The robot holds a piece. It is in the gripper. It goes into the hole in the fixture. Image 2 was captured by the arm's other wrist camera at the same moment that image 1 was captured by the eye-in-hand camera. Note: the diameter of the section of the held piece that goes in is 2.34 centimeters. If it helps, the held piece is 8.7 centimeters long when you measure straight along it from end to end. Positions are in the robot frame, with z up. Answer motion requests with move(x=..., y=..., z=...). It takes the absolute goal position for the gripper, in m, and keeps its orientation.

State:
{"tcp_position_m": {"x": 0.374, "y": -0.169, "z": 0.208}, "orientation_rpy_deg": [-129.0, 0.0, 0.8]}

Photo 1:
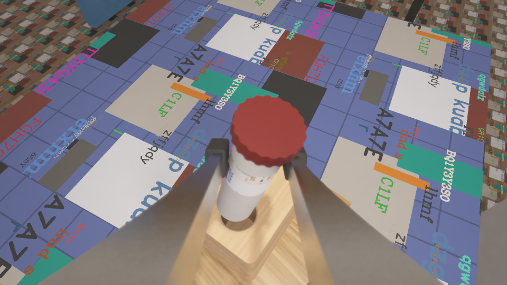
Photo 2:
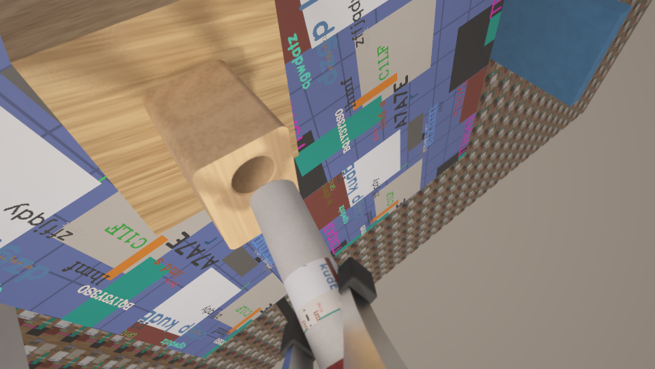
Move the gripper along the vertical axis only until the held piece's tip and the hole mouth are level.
move(x=0.374, y=-0.169, z=0.193)
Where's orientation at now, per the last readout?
[-129.0, 0.0, 0.8]
